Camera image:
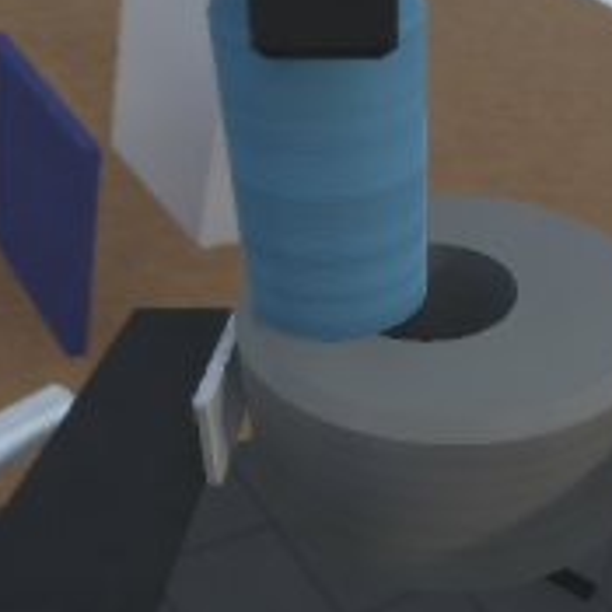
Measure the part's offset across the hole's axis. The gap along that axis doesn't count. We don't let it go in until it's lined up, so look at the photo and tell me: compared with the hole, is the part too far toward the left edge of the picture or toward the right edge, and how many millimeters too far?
Toward the left edge, 11.6 mm
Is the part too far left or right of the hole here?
left
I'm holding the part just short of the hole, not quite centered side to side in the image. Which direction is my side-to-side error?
Leftward.
